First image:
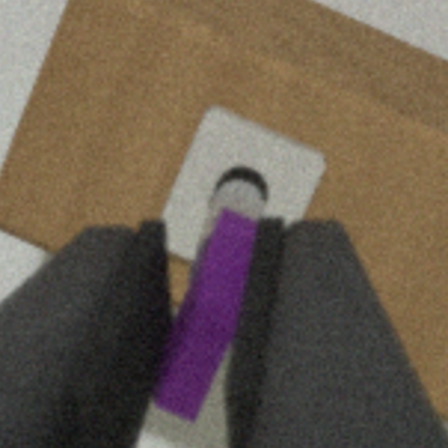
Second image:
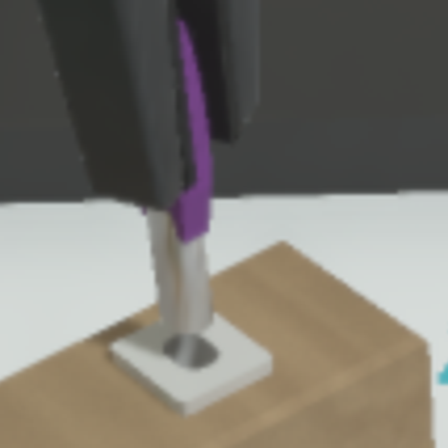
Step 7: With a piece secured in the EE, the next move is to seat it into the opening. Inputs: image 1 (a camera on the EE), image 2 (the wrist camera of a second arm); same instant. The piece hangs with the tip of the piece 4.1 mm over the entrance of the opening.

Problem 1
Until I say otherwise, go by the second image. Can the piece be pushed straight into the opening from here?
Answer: Yes. It's lined up and straight, so push it straight in.
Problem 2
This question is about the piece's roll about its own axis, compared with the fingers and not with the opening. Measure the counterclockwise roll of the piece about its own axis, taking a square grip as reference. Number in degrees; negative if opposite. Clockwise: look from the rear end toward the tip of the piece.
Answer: -26
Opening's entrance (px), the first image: (237, 201)
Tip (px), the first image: (234, 214)
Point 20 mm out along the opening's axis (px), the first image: (217, 275)
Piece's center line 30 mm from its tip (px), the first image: (201, 344)
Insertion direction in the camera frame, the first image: [-0.05, -0.23, 0.97]
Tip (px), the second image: (187, 318)
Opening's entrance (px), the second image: (190, 351)
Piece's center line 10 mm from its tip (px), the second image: (176, 233)
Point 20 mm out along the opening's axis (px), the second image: (170, 181)
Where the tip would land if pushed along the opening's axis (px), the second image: (191, 351)
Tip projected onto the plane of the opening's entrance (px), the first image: (238, 201)
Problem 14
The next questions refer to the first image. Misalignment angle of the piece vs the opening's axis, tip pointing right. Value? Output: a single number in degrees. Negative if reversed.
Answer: 0
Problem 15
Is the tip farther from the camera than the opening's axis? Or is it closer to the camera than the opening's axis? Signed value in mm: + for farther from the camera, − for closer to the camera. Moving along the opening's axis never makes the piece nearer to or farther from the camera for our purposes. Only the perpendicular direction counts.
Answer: -0.1
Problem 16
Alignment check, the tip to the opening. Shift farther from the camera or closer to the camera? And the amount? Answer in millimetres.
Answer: Farther, 0.1 mm
